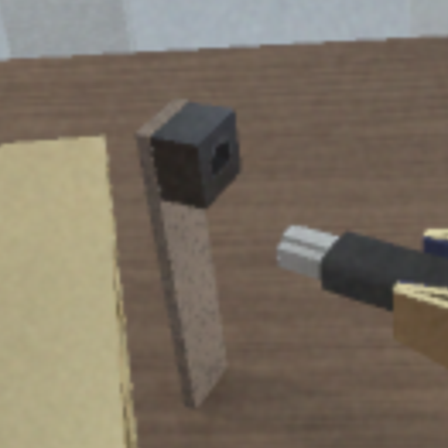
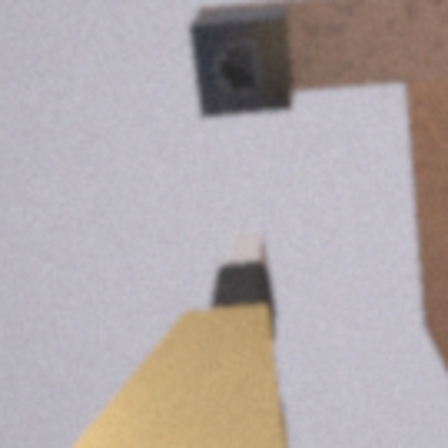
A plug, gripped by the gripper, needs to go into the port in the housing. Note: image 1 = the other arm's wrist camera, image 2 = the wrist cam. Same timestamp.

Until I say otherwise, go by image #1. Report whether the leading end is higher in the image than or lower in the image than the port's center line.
lower

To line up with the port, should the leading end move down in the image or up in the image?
up

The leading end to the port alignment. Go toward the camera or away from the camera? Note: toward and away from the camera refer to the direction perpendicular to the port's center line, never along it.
away

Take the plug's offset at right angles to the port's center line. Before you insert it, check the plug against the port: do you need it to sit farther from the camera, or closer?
Farther

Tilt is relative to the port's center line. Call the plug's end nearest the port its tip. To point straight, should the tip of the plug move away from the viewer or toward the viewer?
toward

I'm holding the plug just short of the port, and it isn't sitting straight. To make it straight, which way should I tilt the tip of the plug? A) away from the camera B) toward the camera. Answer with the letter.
B
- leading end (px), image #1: [287, 245]
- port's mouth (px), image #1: [220, 158]
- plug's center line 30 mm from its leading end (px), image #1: [384, 274]
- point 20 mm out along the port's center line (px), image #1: [275, 169]
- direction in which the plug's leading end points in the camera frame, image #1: [-0.82, -0.20, 0.53]
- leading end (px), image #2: [251, 252]
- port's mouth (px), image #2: [240, 68]
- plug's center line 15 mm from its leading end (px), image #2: [246, 292]
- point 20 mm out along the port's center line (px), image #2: [233, 90]
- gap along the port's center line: 40 mm
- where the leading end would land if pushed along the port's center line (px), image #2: [262, 184]
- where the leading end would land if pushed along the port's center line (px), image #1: [169, 218]

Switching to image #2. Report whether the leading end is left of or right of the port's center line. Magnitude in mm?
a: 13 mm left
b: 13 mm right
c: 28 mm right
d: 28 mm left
b
